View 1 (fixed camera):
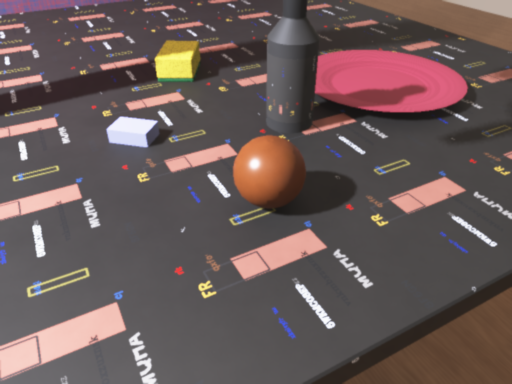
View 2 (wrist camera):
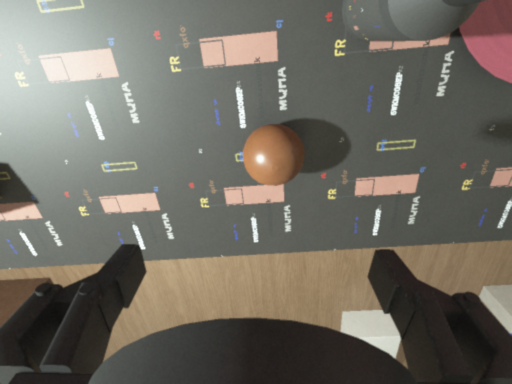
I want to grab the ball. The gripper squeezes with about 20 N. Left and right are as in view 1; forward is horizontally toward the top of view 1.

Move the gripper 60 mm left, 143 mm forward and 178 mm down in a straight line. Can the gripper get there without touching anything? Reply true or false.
true
